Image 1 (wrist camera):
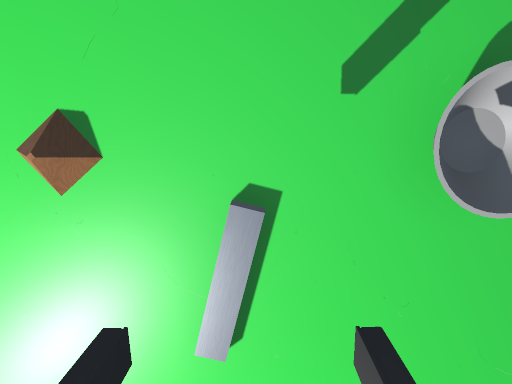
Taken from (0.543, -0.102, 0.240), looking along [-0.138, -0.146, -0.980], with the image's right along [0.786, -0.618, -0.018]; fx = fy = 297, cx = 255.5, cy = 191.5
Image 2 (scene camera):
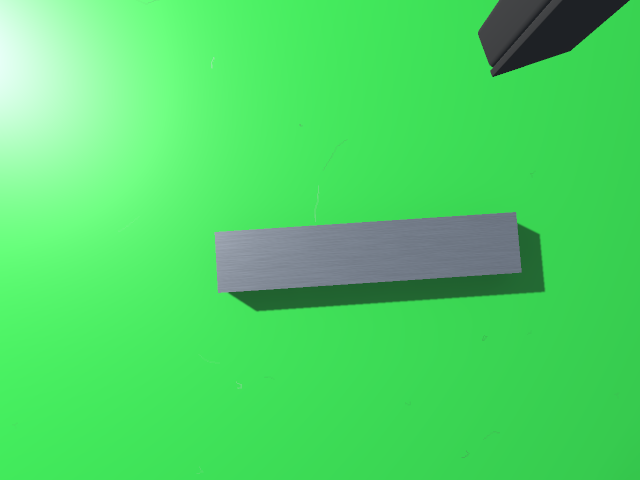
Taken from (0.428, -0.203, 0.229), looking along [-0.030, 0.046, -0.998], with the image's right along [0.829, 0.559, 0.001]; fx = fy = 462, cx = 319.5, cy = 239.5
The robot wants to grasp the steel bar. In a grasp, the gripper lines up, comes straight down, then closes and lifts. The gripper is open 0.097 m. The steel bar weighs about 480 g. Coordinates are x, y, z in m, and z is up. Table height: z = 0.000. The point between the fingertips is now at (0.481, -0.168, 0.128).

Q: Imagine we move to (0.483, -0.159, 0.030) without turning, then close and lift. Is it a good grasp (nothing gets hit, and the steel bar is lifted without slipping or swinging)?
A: No.

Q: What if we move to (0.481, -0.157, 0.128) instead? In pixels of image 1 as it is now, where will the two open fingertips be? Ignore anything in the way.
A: (112, 327) and (339, 326)

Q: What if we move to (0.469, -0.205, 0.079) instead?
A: (190, 341) and (348, 341)
